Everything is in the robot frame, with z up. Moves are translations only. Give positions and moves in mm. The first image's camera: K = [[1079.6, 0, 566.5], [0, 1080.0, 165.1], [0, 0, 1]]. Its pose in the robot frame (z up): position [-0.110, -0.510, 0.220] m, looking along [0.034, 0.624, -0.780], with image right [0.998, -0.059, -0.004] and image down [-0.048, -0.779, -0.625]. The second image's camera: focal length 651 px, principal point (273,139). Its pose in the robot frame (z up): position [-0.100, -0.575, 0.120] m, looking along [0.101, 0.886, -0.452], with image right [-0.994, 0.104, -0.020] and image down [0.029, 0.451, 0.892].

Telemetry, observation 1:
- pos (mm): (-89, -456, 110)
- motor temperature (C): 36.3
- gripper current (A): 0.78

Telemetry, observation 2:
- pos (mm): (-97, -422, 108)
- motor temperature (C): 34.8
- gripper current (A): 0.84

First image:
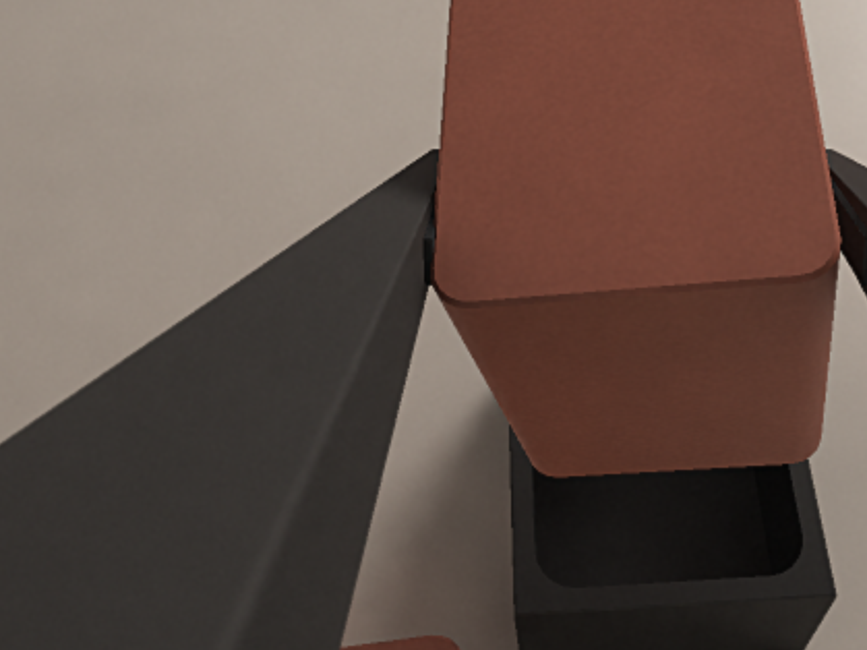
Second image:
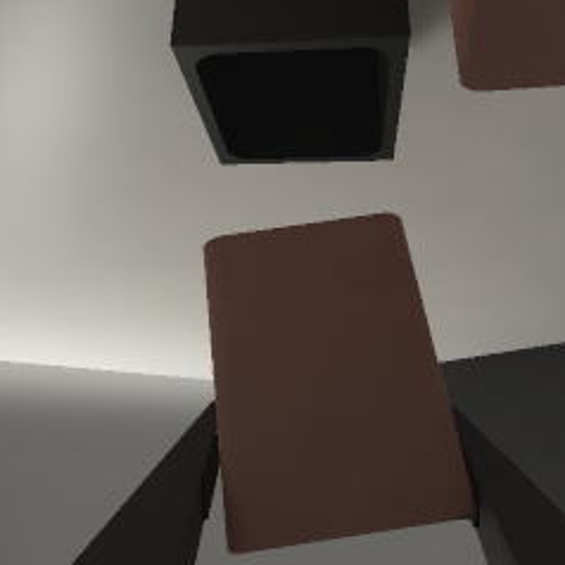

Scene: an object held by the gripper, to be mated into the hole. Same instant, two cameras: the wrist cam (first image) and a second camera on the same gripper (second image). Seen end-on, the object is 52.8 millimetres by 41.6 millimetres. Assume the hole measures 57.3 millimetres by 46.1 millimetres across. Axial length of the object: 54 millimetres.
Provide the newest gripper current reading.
0.84 A
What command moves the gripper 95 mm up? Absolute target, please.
(-97, -422, 203)
